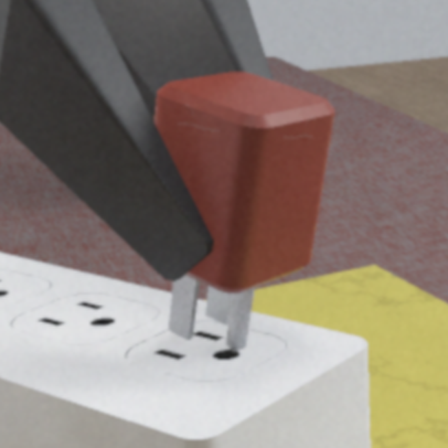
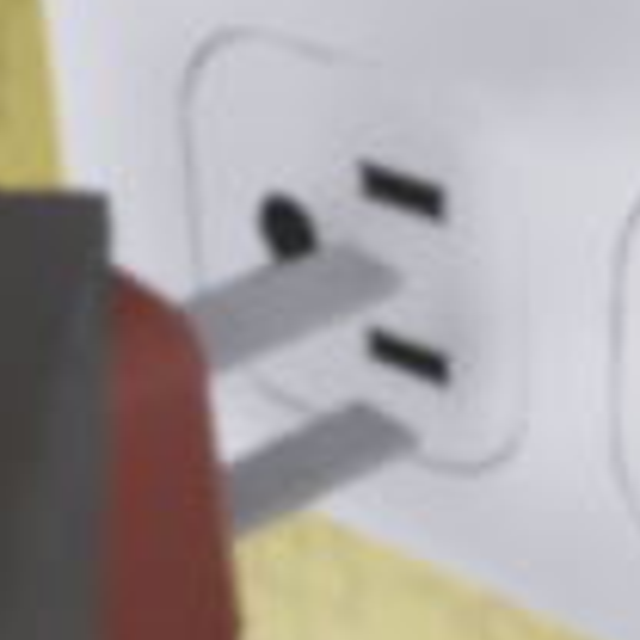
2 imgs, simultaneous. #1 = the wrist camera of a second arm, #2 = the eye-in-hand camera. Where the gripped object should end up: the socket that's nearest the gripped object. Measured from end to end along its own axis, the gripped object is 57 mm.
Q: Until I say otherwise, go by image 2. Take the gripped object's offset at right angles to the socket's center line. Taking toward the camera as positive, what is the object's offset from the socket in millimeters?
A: -2.0 mm
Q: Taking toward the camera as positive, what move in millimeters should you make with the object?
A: 2.0 mm
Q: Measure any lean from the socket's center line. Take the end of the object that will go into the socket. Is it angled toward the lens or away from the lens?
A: Toward the lens
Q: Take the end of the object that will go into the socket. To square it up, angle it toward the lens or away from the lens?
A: Away from the lens
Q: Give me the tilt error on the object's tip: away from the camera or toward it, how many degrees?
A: Toward the camera, 11°
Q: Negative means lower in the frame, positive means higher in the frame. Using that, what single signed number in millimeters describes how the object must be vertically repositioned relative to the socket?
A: +3.6 mm
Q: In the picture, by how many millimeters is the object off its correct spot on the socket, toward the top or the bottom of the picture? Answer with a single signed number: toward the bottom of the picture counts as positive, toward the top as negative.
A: +3.6 mm
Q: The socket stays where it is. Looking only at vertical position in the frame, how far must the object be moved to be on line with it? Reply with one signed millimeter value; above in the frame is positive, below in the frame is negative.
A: +3.6 mm
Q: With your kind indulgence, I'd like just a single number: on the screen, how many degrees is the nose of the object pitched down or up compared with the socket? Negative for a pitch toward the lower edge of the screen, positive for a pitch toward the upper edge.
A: -4°
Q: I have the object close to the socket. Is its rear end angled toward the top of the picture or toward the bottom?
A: Top
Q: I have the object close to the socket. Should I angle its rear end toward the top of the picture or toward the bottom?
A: Bottom
